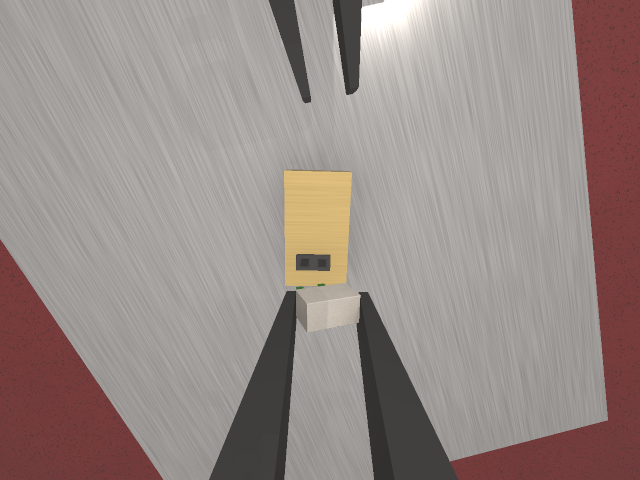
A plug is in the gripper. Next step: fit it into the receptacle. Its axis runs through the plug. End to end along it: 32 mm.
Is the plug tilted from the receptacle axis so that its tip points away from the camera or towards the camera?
Away
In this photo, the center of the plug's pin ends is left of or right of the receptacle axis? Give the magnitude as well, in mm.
1.0 mm left
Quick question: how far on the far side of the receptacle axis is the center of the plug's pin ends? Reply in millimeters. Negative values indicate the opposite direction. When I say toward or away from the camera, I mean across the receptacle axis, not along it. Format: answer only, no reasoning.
-0.6
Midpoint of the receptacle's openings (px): (313, 263)
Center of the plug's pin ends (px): (310, 288)
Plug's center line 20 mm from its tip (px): (324, 303)
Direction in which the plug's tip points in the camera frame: [-0.37, -0.18, 0.91]
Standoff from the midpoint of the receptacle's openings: 39.1 mm
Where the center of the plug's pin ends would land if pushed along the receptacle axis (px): (311, 262)
